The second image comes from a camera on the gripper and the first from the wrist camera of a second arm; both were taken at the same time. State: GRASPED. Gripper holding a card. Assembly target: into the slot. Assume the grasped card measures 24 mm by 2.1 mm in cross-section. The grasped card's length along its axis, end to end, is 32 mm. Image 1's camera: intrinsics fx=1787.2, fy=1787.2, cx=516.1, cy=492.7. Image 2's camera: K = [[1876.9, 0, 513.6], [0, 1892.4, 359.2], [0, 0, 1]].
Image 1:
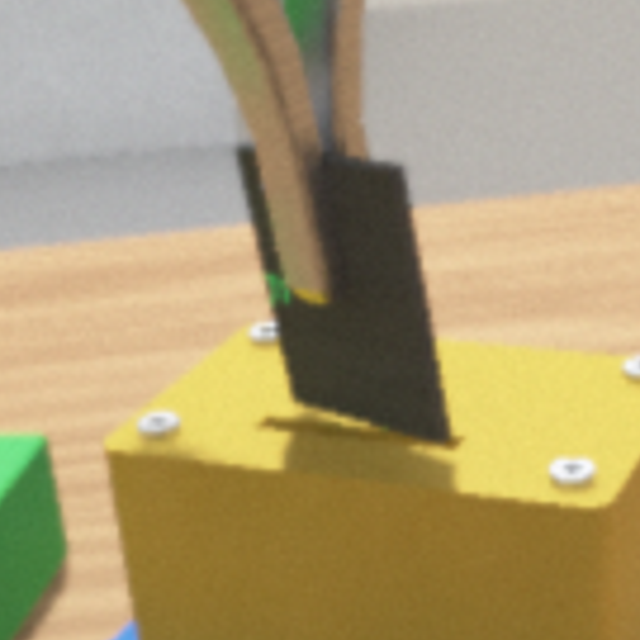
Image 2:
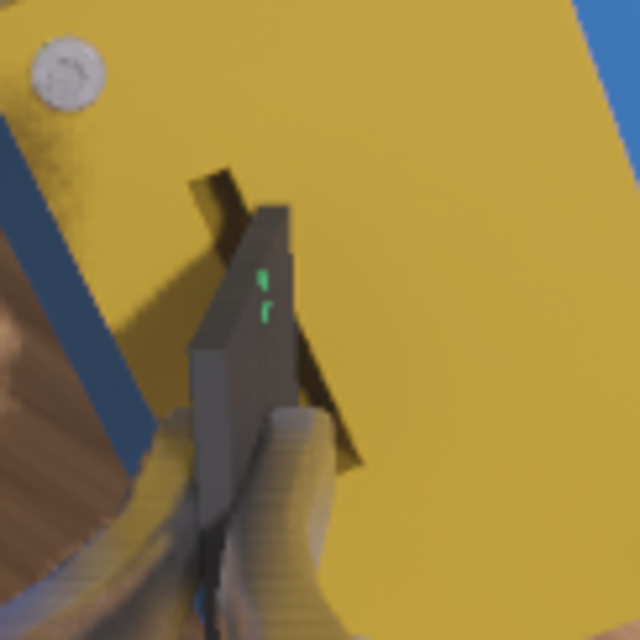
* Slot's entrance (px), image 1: (358, 432)
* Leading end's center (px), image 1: (370, 420)
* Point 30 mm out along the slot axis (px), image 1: (333, 181)
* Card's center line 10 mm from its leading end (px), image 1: (354, 342)
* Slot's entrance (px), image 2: (277, 330)
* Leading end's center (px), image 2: (282, 363)
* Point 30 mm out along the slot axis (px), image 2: (263, 514)
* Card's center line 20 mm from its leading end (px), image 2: (245, 469)
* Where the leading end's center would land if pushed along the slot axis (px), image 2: (283, 353)
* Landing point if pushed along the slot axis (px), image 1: (371, 435)

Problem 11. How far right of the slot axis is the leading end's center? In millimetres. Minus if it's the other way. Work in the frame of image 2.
0.5

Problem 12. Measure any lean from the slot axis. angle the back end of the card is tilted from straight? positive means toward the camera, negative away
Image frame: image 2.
+2.1°

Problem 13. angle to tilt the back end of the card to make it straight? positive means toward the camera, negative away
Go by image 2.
-2.1°

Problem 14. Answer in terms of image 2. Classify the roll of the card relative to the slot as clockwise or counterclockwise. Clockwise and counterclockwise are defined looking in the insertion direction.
Clockwise

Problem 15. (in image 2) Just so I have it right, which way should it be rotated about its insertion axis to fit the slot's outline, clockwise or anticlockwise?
Anticlockwise

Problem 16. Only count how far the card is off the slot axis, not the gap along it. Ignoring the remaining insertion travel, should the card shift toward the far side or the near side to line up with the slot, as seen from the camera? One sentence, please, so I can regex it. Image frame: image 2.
It should shift toward the near side.

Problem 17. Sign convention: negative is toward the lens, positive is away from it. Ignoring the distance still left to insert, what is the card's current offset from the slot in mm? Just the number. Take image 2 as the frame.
1.8

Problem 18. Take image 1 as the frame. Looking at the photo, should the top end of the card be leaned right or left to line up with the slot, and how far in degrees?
Right, 5.6°

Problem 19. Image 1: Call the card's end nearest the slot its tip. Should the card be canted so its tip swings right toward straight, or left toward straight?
Left
